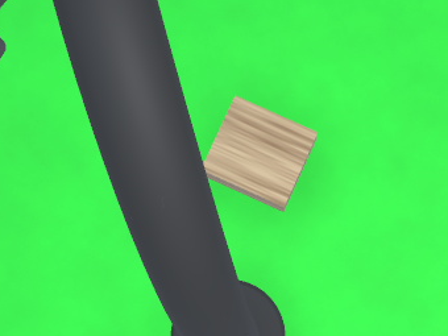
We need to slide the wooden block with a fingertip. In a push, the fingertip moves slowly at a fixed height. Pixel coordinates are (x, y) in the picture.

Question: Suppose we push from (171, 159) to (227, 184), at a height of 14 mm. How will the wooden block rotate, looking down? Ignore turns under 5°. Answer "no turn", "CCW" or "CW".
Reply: CCW
